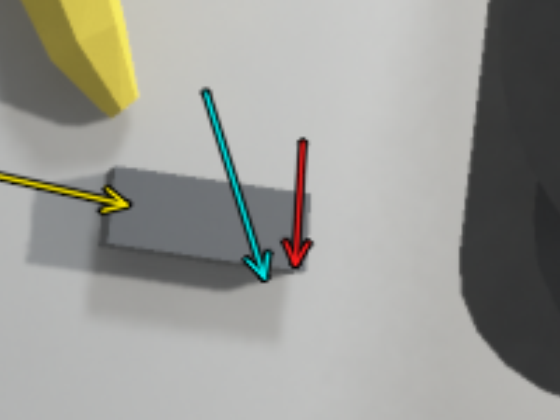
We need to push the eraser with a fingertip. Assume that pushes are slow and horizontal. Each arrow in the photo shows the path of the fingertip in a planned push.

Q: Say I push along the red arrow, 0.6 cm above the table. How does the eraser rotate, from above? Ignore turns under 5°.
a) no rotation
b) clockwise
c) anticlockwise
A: b
